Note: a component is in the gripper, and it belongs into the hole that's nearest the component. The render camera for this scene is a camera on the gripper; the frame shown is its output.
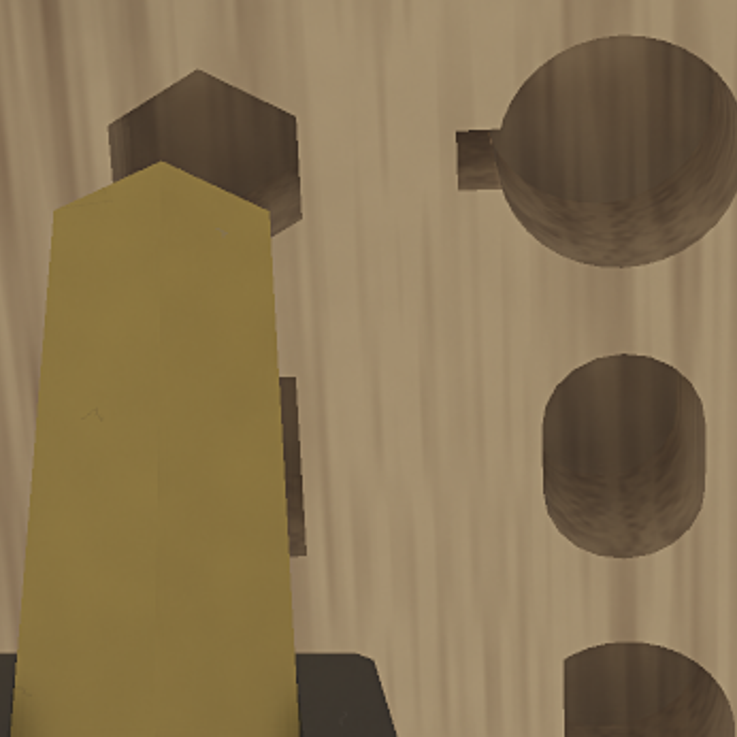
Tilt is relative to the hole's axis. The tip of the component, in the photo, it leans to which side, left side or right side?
left

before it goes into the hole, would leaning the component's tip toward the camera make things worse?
yes

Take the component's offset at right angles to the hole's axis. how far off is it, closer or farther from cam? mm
closer, 1.1 mm

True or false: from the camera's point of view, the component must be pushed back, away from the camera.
True

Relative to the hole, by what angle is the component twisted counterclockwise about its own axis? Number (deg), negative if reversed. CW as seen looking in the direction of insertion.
-5

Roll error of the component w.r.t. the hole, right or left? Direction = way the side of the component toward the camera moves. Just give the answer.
Right

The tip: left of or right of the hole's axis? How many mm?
Left, 3.1 mm

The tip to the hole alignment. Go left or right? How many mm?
Right, 3.1 mm

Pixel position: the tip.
(161, 259)

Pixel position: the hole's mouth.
(205, 172)

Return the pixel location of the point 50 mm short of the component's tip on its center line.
(157, 630)

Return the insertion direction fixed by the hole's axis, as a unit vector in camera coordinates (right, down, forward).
[0.08, -0.30, 0.95]

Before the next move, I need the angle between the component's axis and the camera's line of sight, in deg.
39 degrees

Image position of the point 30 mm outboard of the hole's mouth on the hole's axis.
(189, 267)

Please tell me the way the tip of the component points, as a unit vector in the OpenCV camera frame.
[0.01, -0.57, 0.82]

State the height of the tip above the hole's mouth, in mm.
31.6 mm

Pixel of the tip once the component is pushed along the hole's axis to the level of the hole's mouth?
(181, 159)

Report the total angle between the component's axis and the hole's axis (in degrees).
18 degrees
